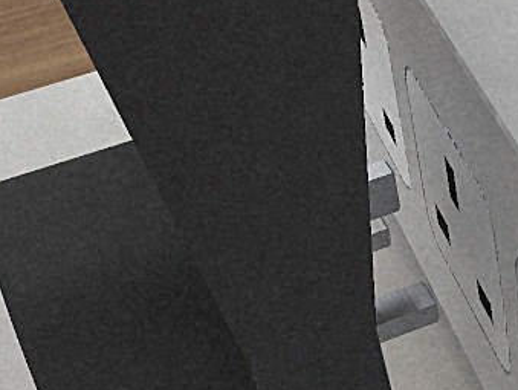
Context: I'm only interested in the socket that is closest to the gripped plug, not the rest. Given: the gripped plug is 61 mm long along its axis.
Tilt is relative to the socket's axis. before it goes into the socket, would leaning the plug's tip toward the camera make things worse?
no
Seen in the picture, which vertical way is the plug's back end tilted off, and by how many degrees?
Down, 3°
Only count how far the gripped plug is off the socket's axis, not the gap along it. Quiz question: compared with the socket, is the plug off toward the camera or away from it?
Away from it
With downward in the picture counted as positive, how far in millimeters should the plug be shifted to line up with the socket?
+2.7 mm
